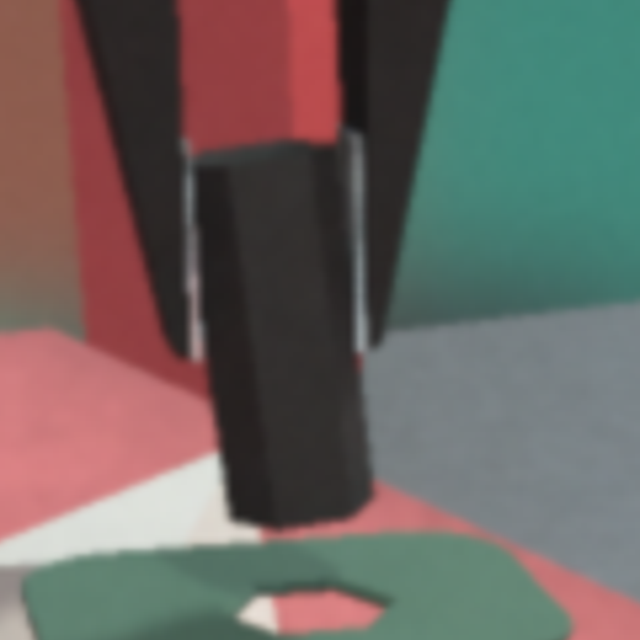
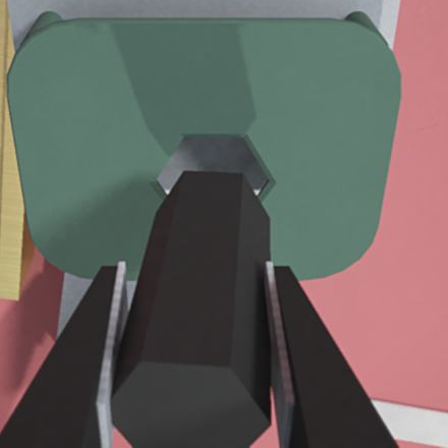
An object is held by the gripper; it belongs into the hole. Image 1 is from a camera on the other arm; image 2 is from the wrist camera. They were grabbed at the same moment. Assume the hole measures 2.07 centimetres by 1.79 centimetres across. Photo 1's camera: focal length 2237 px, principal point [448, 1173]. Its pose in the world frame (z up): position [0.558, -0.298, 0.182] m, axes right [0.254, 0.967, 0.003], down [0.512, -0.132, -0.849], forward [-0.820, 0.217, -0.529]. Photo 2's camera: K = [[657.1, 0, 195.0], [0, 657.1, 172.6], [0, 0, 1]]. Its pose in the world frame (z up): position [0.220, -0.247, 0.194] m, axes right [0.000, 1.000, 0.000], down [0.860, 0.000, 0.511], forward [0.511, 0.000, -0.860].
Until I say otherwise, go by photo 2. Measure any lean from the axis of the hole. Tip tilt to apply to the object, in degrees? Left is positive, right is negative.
+5.4°

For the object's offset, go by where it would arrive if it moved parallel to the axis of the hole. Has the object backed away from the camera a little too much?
No

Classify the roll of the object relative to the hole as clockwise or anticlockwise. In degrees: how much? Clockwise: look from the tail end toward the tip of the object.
0.0°

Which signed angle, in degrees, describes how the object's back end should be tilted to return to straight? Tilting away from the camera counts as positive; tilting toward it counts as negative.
+1.6°

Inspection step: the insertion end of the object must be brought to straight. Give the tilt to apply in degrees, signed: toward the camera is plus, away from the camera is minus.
1.6°
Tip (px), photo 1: [302, 509]
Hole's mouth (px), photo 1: [309, 604]
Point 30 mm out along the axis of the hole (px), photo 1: [301, 359]
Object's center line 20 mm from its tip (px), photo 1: [280, 343]
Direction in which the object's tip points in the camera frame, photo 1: [0.10, 0.84, 0.53]
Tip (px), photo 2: [212, 215]
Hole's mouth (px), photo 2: [212, 182]
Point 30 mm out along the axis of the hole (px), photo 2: [217, 293]
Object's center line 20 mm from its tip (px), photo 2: [202, 293]
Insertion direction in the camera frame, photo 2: [0.00, -0.51, 0.86]
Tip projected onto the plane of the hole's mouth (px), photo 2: [211, 178]
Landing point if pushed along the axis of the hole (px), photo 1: [305, 602]
